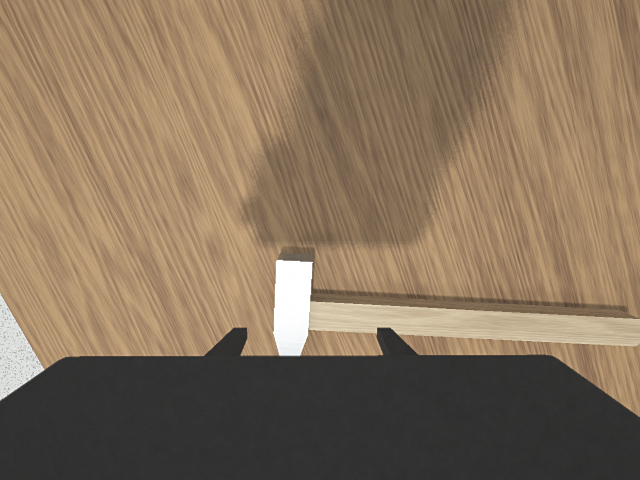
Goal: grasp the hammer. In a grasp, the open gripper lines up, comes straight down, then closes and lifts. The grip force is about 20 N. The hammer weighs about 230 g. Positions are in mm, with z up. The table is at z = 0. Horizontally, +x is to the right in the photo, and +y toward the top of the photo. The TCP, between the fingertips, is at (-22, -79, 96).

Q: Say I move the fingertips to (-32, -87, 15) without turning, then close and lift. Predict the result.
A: It's held firmly, and lifts cleanly.

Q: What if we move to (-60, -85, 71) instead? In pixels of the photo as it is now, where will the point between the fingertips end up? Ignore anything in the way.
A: (221, 319)

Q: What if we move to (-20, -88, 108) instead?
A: (318, 376)

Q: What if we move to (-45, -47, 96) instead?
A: (240, 240)
